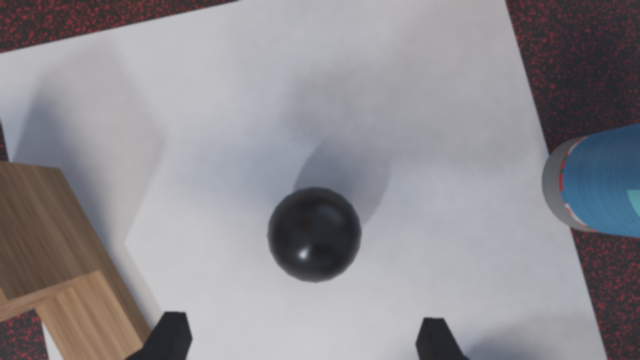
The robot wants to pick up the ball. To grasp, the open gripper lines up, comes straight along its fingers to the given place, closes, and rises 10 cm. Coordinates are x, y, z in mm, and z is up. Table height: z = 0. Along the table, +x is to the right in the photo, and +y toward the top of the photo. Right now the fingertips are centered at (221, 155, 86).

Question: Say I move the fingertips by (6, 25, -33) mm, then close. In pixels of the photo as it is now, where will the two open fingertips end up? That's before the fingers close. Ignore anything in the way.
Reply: (230, 242) and (407, 248)

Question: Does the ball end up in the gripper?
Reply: No
